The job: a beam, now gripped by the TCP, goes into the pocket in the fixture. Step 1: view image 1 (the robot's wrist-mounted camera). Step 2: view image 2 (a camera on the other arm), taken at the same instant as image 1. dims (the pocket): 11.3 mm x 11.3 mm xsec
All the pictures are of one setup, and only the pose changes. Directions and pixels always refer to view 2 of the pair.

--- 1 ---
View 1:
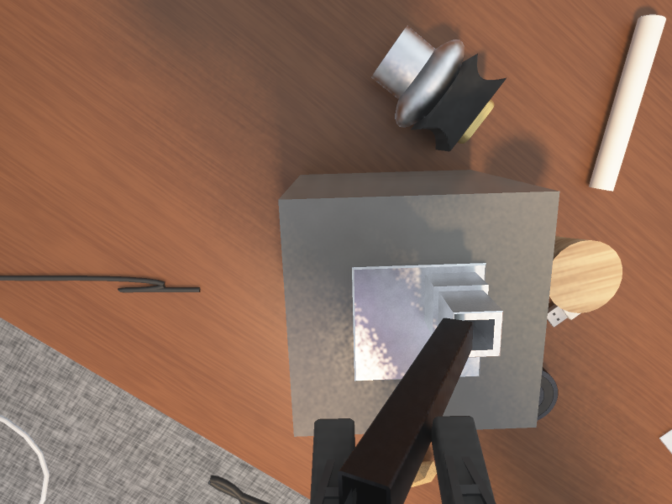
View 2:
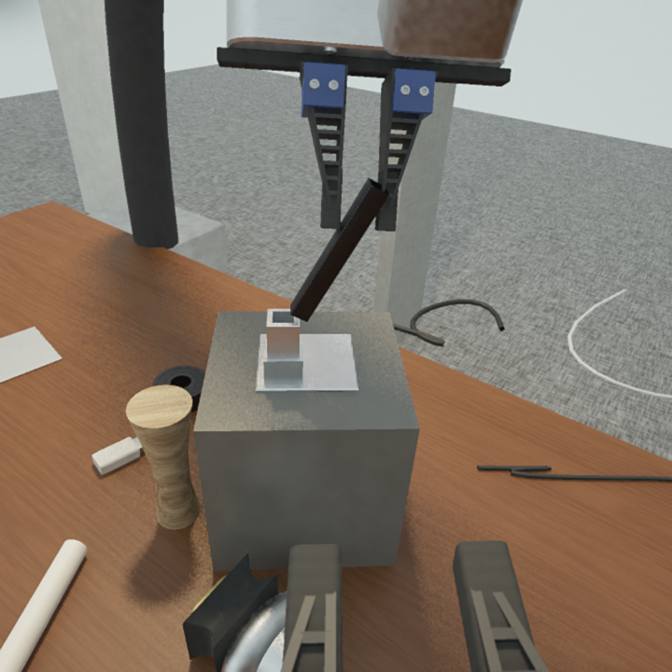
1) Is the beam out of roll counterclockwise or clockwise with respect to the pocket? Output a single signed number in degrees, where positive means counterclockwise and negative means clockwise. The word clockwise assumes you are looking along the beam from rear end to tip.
0
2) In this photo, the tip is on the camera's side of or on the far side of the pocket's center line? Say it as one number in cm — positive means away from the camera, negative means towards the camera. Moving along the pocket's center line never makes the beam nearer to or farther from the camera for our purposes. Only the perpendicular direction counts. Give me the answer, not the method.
-0.28
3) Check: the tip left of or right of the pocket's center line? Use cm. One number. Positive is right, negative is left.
0.80
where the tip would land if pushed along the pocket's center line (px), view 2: (298, 319)

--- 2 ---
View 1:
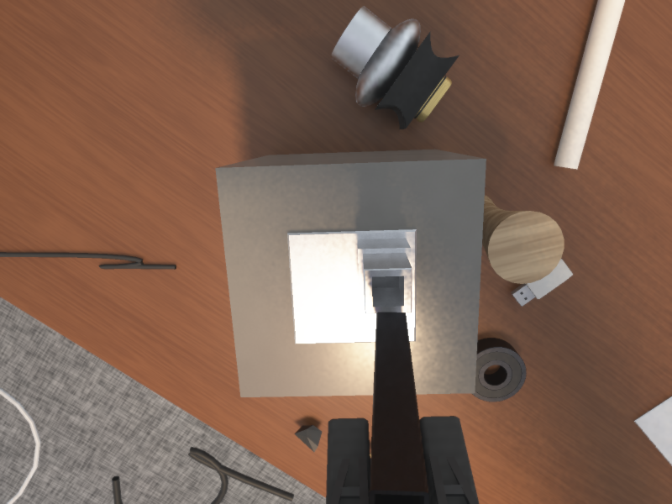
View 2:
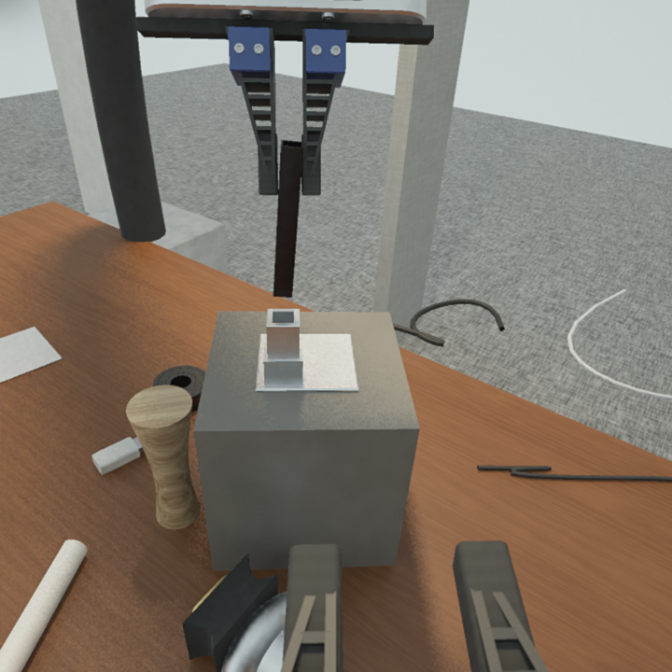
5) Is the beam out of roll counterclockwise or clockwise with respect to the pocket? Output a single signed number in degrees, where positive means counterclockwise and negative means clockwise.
0
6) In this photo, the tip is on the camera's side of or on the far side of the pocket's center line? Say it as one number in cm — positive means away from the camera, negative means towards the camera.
0.88
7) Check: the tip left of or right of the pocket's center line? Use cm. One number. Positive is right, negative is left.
-0.01
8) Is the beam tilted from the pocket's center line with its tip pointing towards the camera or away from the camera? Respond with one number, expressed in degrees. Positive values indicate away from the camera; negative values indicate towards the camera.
0
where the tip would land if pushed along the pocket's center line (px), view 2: (283, 308)

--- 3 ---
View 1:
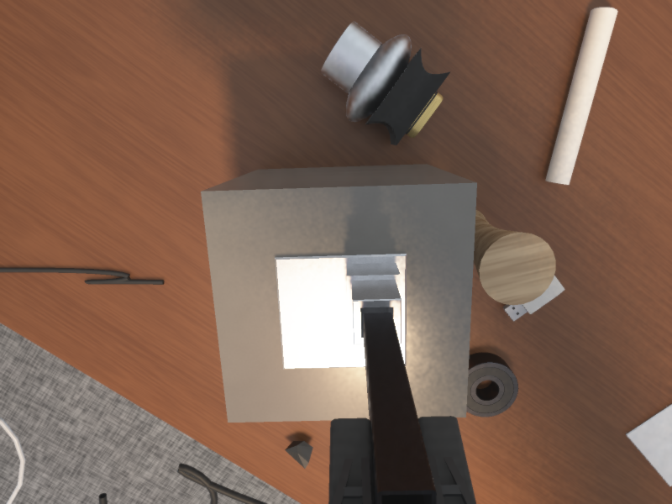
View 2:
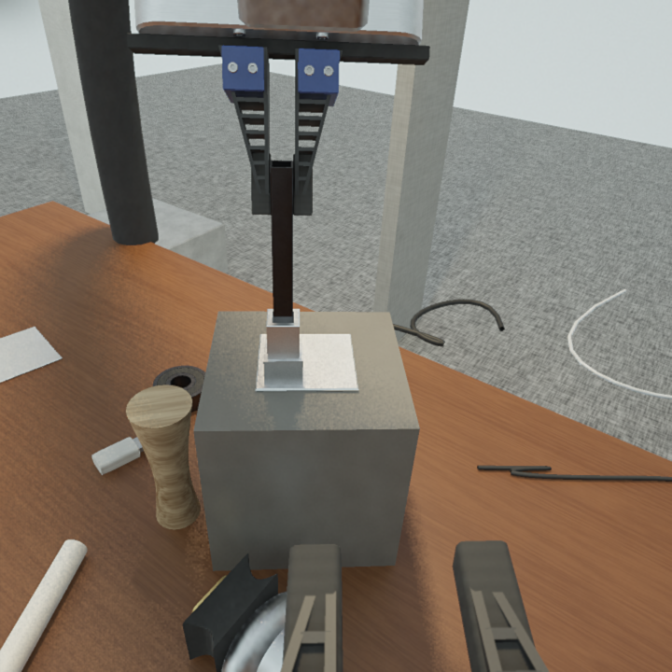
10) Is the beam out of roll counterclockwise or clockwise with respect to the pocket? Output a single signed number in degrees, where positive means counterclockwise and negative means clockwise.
0
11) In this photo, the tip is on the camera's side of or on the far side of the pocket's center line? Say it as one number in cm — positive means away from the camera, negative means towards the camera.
0.00
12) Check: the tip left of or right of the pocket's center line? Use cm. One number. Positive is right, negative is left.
0.00
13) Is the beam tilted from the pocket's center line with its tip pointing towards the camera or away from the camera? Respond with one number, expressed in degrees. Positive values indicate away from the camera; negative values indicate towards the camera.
0
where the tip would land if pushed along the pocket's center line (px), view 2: (283, 317)

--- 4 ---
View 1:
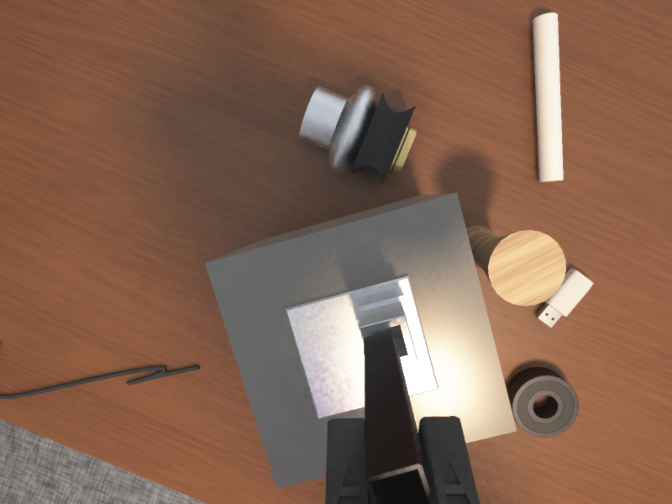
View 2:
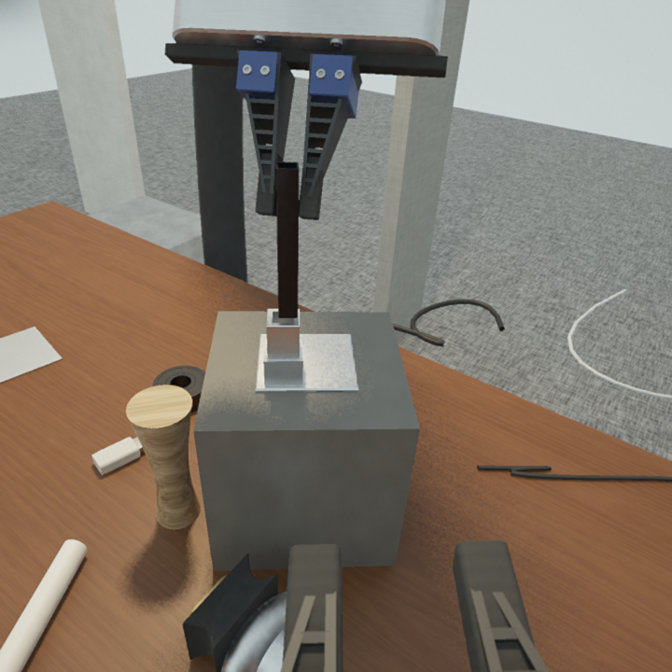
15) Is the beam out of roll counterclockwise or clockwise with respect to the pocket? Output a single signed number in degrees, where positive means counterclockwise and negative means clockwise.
3
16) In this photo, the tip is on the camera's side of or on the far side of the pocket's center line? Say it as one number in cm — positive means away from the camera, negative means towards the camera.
-0.06
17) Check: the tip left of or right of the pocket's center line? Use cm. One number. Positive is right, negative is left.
0.24
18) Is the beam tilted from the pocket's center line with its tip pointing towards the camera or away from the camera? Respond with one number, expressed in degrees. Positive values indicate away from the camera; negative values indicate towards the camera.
0
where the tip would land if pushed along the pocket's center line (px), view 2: (287, 317)

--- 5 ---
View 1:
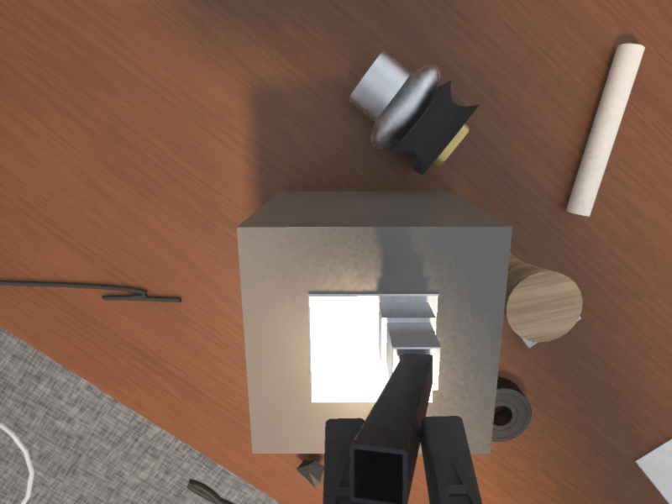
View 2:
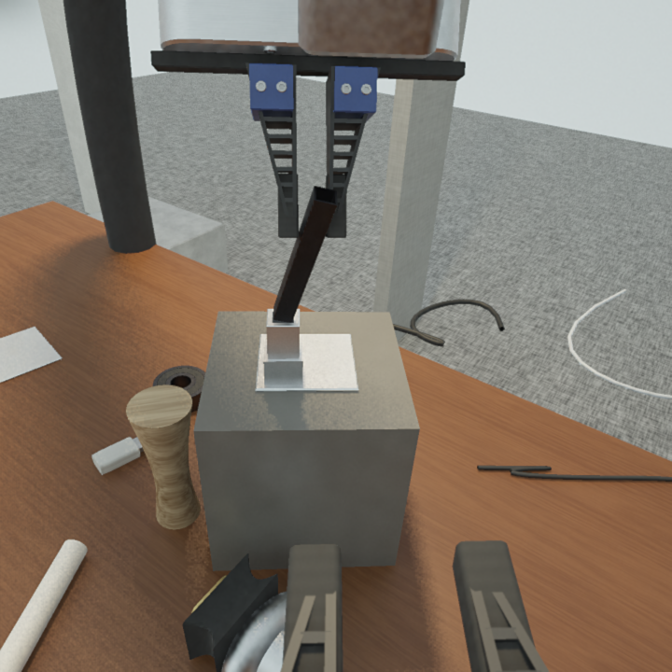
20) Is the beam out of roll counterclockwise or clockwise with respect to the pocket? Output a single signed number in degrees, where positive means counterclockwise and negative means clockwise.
2
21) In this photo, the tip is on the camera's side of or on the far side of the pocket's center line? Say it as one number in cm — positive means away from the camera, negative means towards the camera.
-0.22
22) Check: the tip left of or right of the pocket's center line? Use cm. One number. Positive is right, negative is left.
-0.01
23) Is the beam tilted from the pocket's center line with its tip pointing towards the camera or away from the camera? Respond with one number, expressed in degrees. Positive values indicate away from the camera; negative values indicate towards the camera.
16
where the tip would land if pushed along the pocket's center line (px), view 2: (283, 319)

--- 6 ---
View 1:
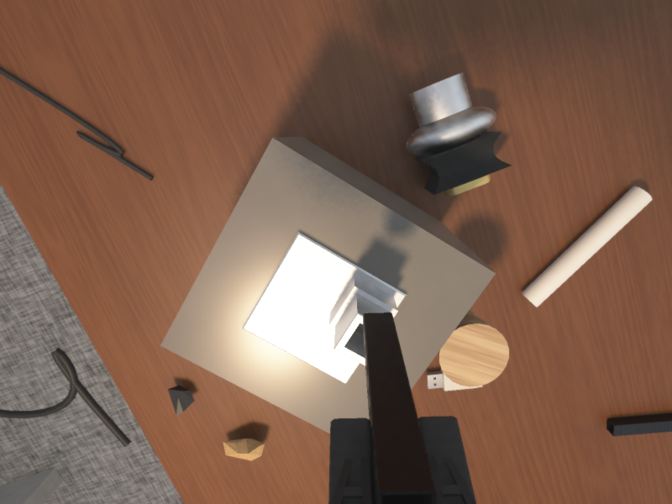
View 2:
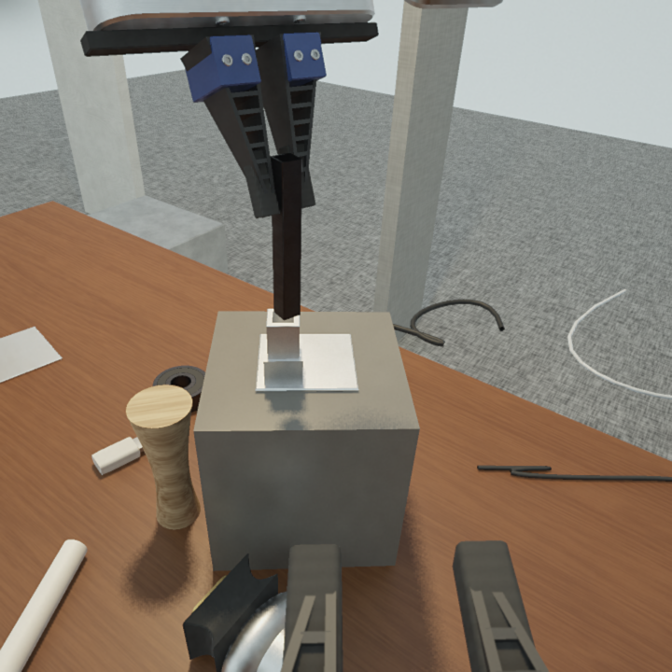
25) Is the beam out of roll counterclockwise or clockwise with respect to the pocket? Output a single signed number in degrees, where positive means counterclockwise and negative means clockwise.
33
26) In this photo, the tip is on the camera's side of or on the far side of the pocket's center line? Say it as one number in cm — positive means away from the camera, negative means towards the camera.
-1.11
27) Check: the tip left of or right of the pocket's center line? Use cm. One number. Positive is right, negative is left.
0.20
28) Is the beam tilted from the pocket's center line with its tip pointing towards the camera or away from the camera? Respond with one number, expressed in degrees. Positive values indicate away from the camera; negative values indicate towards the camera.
0
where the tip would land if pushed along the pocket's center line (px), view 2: (287, 329)
